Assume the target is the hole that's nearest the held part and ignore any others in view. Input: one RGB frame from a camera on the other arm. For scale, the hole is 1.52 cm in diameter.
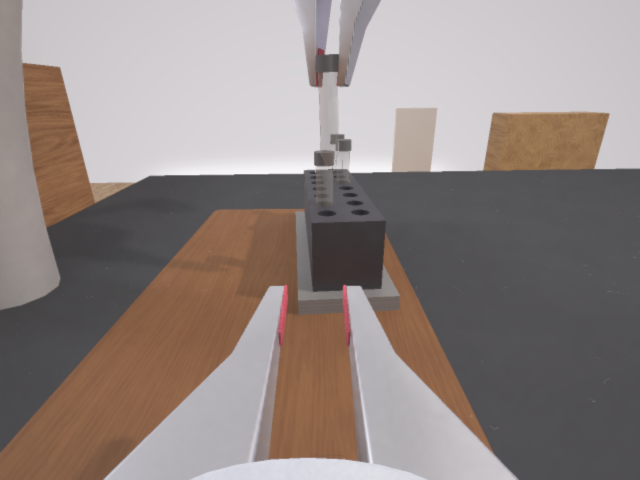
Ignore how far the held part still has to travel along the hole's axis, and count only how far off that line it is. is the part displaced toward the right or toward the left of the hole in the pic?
toward the right
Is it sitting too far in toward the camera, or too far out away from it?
Too far out away from it
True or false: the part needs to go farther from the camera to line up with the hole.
False
